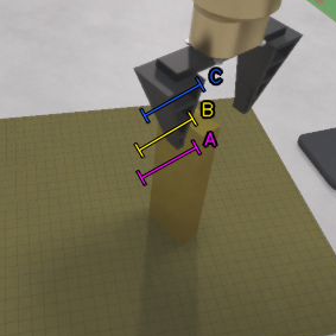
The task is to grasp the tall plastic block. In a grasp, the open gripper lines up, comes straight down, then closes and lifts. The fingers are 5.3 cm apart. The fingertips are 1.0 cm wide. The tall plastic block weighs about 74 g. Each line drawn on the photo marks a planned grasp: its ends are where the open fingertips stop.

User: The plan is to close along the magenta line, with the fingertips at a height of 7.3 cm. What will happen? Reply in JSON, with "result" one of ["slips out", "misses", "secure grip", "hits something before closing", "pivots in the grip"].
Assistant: {"result": "secure grip"}
